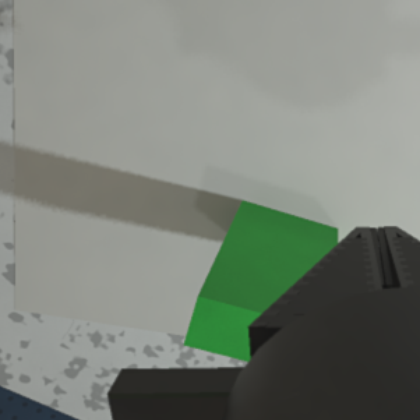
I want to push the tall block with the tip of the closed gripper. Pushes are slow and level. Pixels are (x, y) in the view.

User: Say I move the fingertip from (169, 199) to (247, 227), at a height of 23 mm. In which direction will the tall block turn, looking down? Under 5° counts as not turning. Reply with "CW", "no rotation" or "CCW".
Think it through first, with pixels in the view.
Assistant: In the view, it goes mostly right.
The center of mass is at (274, 276). Projected to the push's height, it's at (279, 258).
The push's line passes above the center of mass.
Pushing right, above the center of mass, turns it clockwise.
Answer: CW
